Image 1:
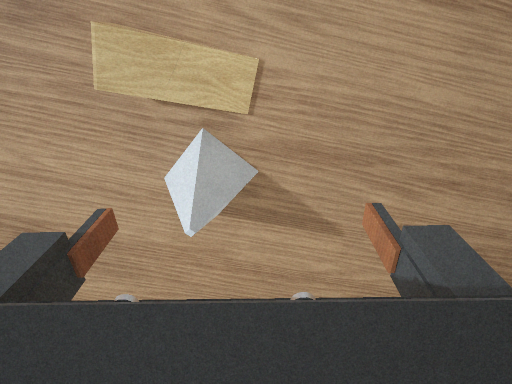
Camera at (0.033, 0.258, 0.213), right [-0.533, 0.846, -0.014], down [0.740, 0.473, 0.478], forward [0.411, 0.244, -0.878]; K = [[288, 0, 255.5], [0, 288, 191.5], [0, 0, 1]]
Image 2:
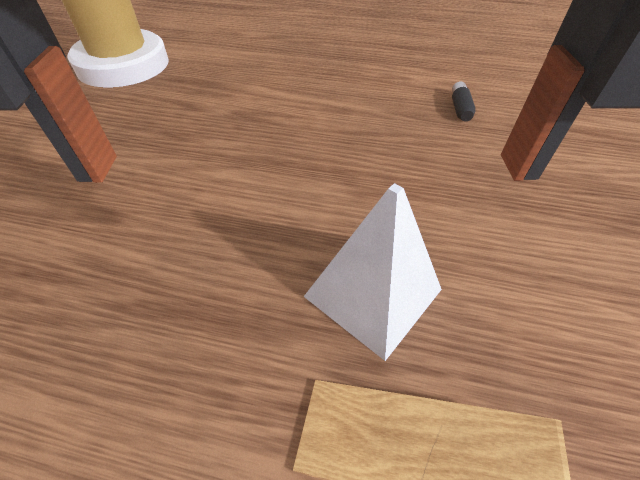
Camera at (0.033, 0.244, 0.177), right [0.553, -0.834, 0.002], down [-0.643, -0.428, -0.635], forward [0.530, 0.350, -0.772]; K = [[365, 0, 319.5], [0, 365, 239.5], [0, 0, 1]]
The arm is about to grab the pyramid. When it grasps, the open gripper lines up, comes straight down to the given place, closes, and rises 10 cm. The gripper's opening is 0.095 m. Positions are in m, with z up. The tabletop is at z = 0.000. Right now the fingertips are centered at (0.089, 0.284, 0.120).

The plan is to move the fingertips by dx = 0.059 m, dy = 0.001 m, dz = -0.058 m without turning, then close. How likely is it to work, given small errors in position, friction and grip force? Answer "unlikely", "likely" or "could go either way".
unlikely
